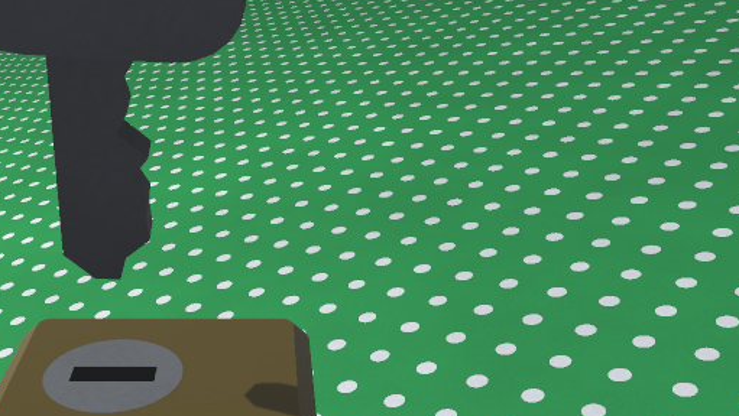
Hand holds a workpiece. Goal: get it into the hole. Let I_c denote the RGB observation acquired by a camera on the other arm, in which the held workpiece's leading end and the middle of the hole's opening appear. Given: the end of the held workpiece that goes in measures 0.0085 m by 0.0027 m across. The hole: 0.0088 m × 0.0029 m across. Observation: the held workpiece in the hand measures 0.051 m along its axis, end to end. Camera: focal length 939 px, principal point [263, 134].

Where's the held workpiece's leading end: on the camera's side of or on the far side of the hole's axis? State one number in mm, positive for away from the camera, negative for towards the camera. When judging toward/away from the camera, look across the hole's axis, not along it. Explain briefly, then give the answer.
Tip at [109, 269], hole at [113, 373]
Gap along the axis ≈ 11.9 mm
Pushed straight in, it lands at [114, 373]
Its miss has a component of 0.0 px away from the camera
Scale that way ≈ 4.95 px/mm
Offset = 0.0 / 4.95 = 0.0 mm
Final answer: 0.0
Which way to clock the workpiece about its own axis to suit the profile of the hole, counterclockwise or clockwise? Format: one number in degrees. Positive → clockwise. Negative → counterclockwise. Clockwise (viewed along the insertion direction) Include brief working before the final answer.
Across its tip, its midline runs from [96, 269] to [122, 270]
Matched to the hole, that would run from [96, 269] to [122, 270]
So it's rolled about 0°
Final answer: 0
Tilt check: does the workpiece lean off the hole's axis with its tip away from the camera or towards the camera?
Away
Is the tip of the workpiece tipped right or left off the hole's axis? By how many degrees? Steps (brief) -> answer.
Tip at [109, 269]
20 mm back along its center line: [101, 107]
If it were straight, that would be at [99, 76]
The difference has a component of 0.4 px right
At about 11.05 px/mm, that's 0.4 / 11.05 = 0.0 mm
Its tail end leans asin(0.0 / 20) = 0° that way
Final answer: 0 deg
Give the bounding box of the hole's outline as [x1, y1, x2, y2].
[68, 366, 157, 381]
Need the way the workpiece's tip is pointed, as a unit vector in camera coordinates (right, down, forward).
[-0.06, 0.81, 0.59]
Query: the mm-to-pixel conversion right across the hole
9.7
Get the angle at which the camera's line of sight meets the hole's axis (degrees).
60
